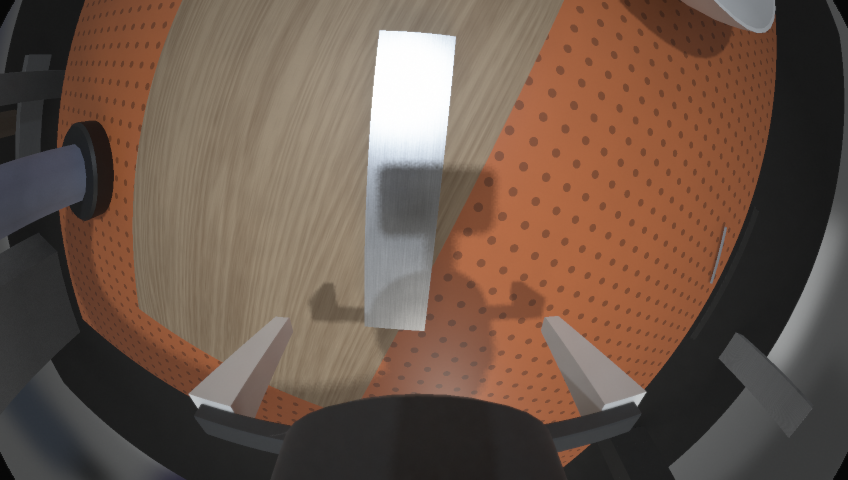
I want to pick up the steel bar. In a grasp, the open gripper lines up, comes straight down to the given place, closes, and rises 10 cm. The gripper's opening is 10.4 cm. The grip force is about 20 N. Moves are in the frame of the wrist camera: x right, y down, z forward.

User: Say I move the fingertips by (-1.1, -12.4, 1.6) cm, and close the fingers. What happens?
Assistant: It swings in the fingers, since they grip too far from its center of mass.
